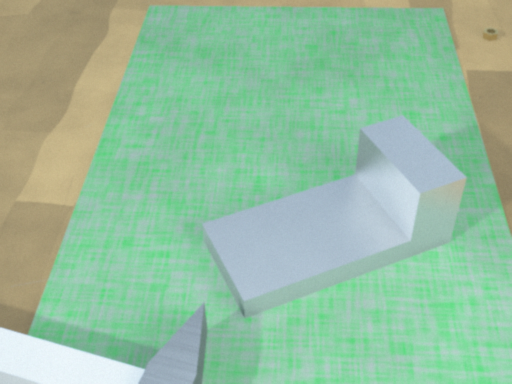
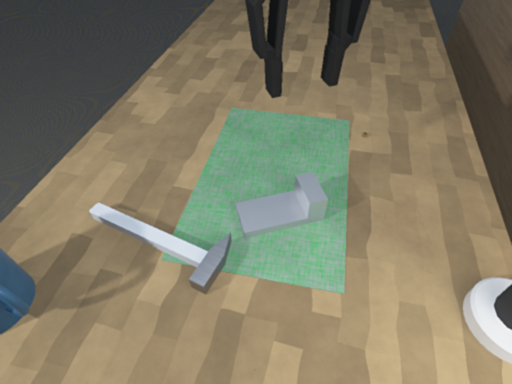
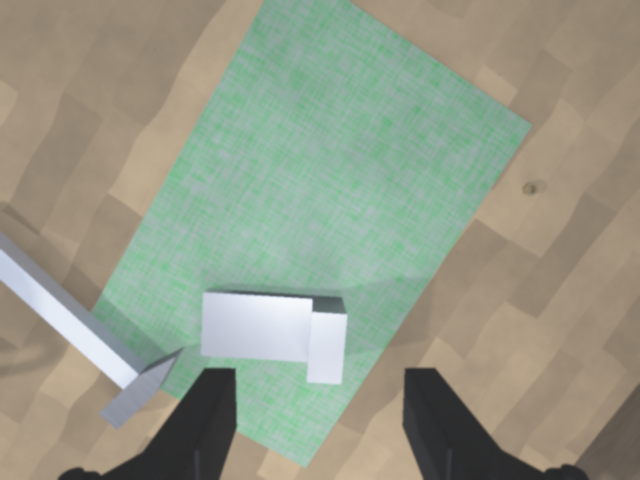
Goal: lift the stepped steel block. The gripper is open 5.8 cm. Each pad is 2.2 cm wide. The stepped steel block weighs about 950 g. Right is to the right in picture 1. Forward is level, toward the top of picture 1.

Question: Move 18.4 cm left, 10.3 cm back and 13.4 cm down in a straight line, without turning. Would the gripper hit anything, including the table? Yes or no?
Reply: No
